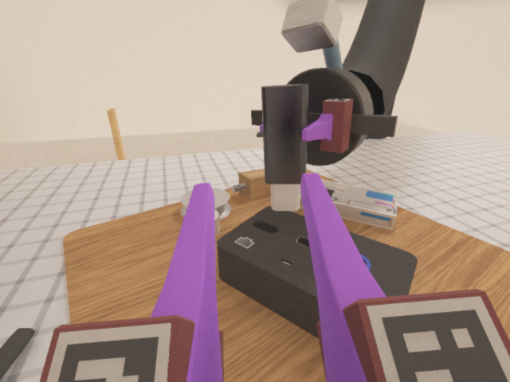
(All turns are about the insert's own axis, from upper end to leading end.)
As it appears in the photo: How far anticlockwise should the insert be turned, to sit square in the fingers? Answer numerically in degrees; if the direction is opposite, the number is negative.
-29
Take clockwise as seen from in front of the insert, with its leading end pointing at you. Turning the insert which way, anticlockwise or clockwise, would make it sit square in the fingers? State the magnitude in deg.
29° anticlockwise
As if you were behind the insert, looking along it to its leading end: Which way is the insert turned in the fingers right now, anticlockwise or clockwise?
anticlockwise
